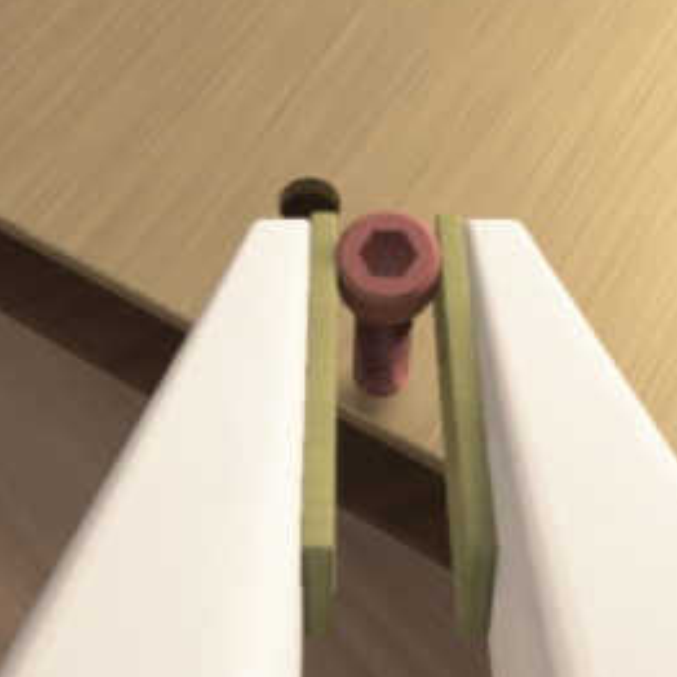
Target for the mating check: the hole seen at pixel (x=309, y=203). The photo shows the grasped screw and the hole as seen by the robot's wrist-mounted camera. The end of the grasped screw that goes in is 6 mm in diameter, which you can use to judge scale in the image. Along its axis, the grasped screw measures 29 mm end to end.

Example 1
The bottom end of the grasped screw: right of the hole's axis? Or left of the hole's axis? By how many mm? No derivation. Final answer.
right, 9 mm
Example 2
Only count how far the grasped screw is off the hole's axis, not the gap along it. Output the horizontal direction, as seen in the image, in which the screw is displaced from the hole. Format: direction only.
right
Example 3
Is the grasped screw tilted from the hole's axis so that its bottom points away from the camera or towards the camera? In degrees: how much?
away, 5.7°
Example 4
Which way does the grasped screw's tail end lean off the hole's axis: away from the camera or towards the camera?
towards
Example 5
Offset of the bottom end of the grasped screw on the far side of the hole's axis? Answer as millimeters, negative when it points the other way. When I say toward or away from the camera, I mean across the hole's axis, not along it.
-22
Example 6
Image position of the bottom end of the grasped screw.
(380, 373)
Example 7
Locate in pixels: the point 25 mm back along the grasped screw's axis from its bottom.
(386, 271)
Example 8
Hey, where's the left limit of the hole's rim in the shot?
(277, 201)
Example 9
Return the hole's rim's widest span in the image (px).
63 px
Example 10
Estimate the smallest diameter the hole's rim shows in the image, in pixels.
52 px
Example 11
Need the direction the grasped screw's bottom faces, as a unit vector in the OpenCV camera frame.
[0.00, 0.43, 0.90]
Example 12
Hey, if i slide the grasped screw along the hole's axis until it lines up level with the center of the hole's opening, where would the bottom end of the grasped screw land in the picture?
(379, 379)
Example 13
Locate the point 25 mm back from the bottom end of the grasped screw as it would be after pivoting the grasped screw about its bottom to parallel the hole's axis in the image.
(394, 247)
